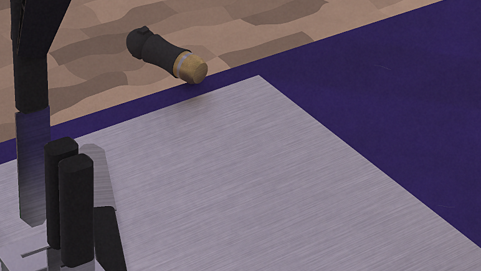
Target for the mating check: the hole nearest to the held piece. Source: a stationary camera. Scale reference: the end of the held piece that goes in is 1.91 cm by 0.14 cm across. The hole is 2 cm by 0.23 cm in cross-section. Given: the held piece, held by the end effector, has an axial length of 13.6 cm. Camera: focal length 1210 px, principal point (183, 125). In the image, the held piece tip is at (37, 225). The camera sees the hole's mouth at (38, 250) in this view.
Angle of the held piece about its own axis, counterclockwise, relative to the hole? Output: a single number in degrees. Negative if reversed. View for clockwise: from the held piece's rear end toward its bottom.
0.0
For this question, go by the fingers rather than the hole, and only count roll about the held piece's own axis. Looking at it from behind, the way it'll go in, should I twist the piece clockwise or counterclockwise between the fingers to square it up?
clockwise
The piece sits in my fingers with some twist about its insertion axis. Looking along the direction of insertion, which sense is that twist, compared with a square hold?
Counterclockwise
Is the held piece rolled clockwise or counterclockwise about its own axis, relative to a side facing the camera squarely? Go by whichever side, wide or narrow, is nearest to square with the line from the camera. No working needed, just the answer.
Counterclockwise
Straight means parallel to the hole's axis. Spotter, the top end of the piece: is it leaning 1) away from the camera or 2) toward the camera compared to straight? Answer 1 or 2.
1
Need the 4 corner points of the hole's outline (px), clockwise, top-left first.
(20, 254), (53, 243), (55, 245), (22, 257)
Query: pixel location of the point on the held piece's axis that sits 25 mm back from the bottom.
(35, 186)
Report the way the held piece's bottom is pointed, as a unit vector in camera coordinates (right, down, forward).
[-0.02, 0.87, 0.49]
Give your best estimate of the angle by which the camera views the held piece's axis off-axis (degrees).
55.8
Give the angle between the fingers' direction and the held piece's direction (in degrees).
14.2
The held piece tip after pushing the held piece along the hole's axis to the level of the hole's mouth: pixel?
(38, 250)
